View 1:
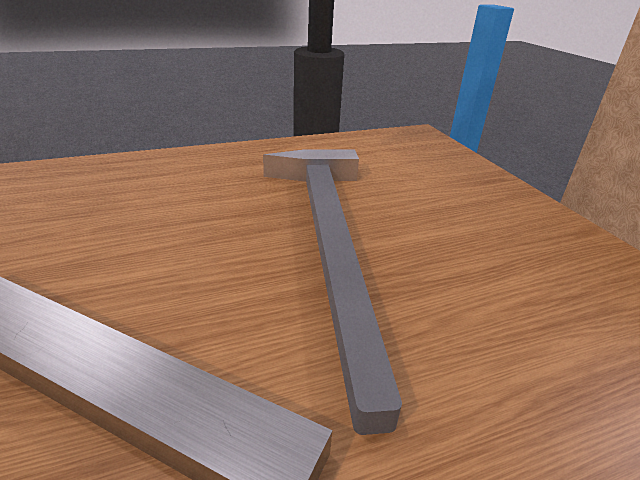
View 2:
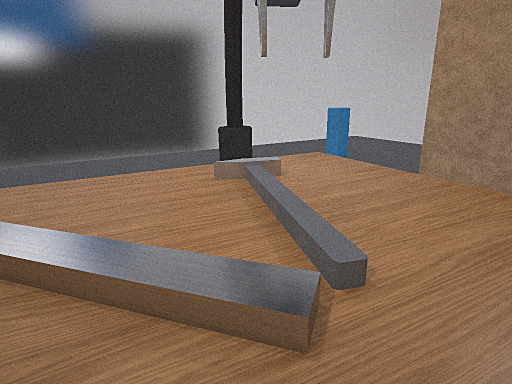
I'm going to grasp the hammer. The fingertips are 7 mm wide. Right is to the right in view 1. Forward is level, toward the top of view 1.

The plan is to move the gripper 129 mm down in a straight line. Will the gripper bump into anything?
No.
